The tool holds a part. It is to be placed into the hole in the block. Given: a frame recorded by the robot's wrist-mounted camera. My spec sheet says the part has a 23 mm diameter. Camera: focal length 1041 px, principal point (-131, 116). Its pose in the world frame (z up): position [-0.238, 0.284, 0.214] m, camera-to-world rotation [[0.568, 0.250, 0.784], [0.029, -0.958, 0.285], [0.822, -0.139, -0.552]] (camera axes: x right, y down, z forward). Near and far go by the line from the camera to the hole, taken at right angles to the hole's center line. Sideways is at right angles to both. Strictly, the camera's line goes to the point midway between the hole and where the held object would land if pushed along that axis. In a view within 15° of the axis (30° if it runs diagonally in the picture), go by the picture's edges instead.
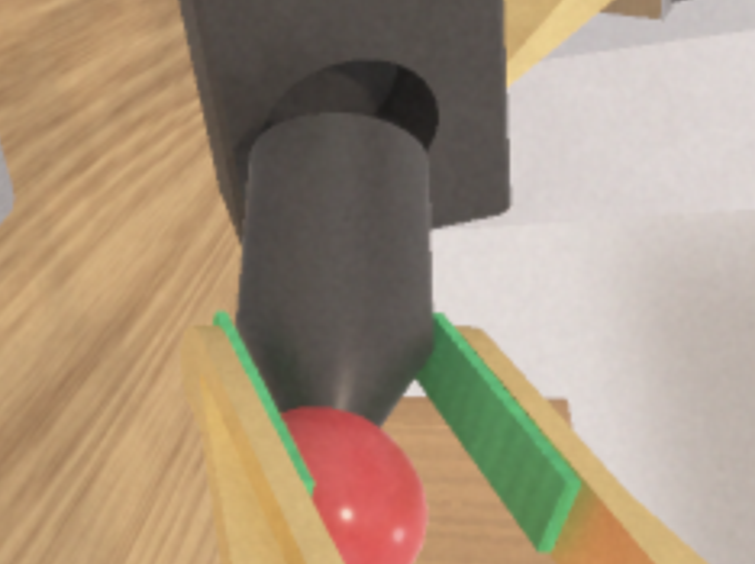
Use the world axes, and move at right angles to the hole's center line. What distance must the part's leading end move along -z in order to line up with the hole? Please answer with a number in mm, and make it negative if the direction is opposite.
-3.4
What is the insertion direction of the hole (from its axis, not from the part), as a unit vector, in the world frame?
[0.55, 0.76, -0.35]
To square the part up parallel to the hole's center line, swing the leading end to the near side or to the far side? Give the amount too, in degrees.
Far side, 10°
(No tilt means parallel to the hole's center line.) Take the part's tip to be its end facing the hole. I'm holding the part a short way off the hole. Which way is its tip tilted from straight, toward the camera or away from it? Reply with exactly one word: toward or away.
toward
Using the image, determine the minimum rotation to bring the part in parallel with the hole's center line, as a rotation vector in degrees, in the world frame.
[-20, 9, -12]
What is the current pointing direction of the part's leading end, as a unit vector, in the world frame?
[0.40, 0.92, 0.03]
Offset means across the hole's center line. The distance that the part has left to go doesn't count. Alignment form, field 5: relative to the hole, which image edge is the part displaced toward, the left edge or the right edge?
Left edge
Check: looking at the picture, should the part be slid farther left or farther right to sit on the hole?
Farther right
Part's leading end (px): (336, 160)
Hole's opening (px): (348, 133)
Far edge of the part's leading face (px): (367, 202)
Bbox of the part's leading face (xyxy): [253, 112, 423, 204]
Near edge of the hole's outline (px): (313, 72)
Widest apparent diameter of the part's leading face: 170 px
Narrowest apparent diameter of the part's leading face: 92 px
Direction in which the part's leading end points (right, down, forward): [0.28, -0.78, 0.56]
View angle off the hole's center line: 39°
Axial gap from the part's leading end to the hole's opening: 7.3 mm
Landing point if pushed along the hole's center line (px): (320, 132)
